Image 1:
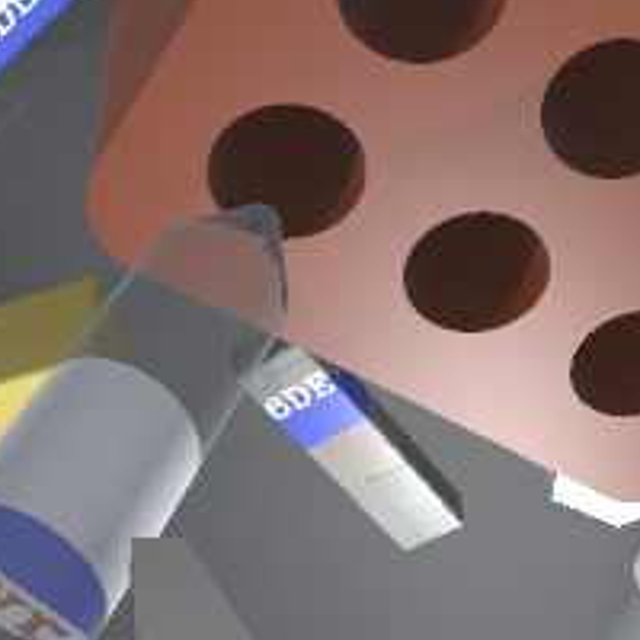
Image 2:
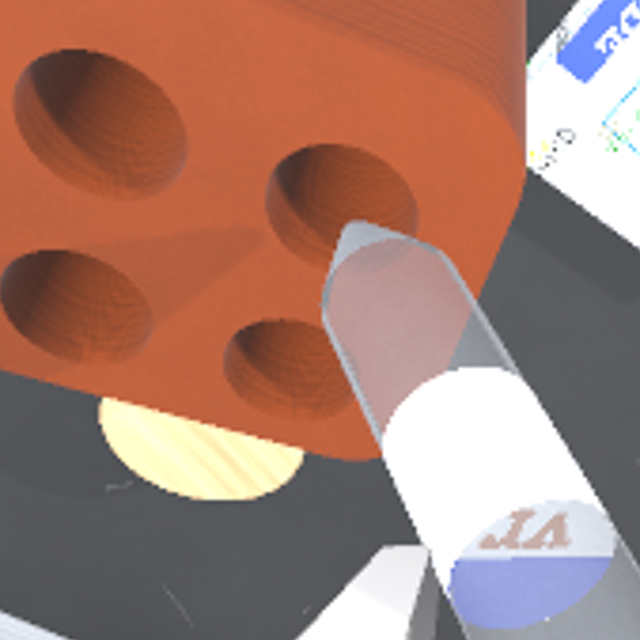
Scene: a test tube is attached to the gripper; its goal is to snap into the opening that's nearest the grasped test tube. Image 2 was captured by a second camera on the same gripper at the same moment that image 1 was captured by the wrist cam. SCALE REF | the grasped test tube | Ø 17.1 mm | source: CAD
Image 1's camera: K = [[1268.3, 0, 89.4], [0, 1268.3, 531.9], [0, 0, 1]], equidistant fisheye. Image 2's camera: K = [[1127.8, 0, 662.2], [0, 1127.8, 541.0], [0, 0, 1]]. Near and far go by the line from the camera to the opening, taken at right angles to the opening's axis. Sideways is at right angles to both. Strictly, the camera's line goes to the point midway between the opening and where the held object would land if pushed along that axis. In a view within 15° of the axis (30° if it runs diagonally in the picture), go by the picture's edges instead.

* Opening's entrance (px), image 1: (286, 173)
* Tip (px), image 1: (262, 218)
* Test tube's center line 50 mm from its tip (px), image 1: (76, 490)
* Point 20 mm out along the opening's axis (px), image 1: (294, 268)
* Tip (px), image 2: (357, 235)
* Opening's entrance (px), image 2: (342, 212)
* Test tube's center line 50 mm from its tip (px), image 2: (492, 488)
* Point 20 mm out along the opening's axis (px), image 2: (324, 303)
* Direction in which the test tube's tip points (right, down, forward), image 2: [-0.44, -0.68, 0.59]
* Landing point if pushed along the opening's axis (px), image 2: (363, 201)
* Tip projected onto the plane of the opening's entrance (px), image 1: (260, 182)
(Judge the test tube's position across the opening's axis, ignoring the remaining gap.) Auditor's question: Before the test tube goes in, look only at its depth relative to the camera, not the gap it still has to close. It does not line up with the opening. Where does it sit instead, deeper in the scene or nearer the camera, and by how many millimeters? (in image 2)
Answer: Nearer the camera, 3 mm
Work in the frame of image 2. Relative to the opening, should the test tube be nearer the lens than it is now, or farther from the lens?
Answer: Farther
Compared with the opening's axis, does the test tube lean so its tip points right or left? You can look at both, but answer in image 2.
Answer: Left
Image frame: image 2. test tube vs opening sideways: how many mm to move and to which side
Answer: 2 mm, left
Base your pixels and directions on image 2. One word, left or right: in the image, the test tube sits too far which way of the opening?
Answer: right
